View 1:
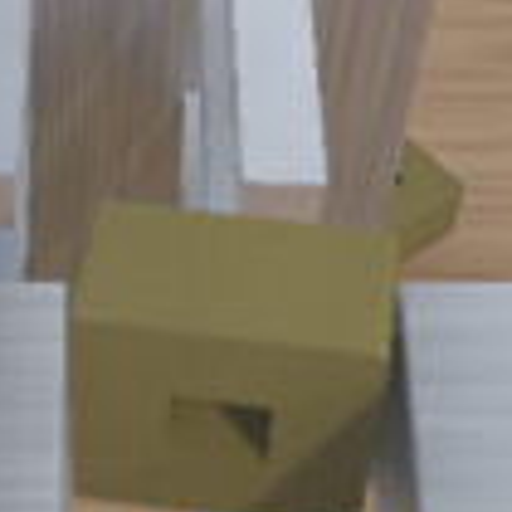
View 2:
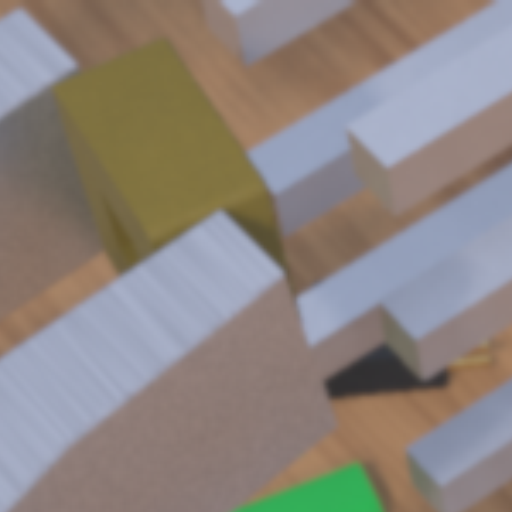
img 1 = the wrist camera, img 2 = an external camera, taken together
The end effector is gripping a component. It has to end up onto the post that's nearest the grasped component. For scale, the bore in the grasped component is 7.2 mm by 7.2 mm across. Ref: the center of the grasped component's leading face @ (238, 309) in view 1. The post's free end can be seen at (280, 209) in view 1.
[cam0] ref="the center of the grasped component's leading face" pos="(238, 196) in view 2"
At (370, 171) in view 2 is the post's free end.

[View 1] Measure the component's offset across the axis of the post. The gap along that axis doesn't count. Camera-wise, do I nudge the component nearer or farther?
farther
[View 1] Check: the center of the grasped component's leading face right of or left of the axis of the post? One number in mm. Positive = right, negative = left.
-3.6
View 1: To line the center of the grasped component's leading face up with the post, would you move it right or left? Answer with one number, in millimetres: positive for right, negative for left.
3.6
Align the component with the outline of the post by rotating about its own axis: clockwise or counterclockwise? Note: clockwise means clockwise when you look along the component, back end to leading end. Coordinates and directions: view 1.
Clockwise
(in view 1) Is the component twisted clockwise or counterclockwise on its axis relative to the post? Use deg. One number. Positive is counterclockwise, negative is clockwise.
3
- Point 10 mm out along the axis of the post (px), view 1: (287, 309)
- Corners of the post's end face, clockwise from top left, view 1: (243, 181), (326, 183), (315, 237), (235, 235)
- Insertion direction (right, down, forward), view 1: [0.00, -0.78, 0.63]
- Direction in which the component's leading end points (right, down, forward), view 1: [0.15, -0.77, 0.62]
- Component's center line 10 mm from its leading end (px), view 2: (137, 241)
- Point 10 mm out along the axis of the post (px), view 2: (281, 226)
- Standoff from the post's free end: 11.6 mm
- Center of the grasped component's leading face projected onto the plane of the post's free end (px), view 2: (343, 132)
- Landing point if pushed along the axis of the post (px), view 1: (232, 193)
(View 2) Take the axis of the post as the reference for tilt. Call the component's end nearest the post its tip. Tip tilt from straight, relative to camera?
6° toward the camera.
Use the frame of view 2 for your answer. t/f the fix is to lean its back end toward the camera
true
